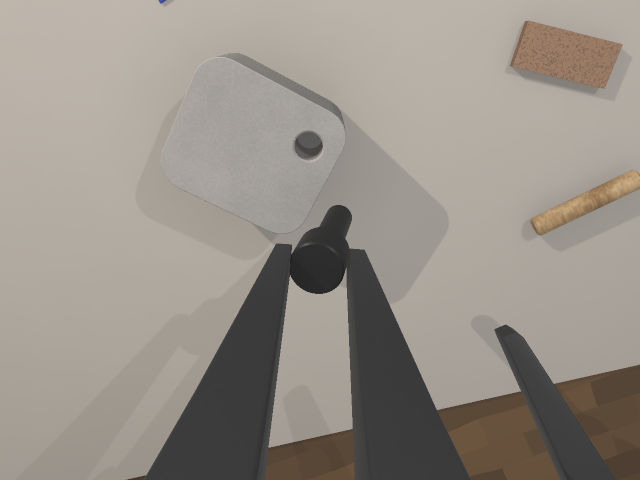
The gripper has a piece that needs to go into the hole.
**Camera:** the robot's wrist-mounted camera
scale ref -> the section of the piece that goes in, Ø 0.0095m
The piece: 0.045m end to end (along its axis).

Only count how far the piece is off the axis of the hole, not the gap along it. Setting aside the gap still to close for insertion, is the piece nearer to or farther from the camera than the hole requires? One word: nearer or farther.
farther

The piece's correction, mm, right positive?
-11.4 mm

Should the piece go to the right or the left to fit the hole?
It should go to the left.

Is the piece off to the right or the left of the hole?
It's off to the right.

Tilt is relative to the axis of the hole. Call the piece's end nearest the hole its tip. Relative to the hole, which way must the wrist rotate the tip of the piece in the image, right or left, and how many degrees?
Left, 10 degrees
